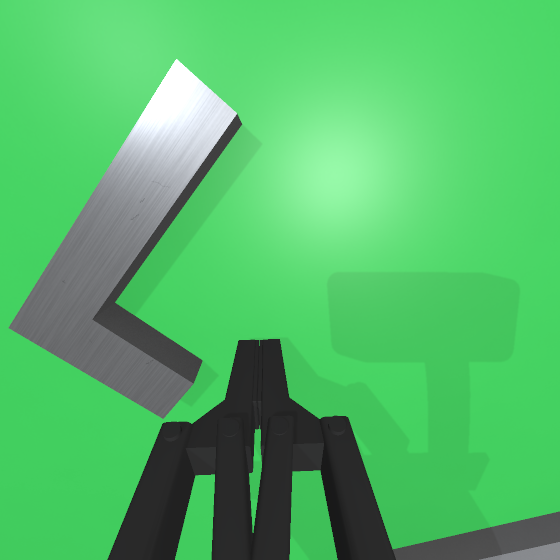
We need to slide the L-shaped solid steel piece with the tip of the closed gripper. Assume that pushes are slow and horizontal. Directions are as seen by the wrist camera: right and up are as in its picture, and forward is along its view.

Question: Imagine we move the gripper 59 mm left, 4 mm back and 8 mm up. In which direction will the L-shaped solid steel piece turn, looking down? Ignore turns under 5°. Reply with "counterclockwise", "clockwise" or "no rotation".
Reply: clockwise

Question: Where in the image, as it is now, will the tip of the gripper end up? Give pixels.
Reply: (95, 333)
